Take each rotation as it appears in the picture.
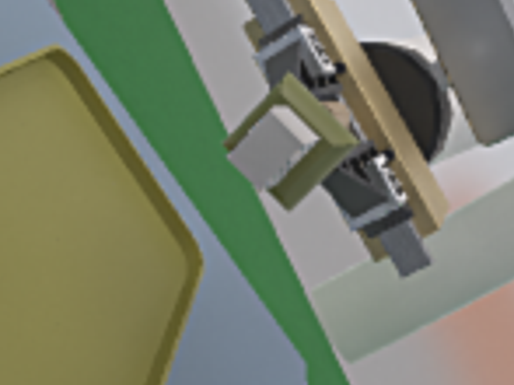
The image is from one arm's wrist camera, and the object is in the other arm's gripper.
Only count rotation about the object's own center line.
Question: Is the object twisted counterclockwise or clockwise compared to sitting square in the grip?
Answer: Counterclockwise

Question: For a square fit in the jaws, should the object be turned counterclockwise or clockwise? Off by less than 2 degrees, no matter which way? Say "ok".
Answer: Clockwise
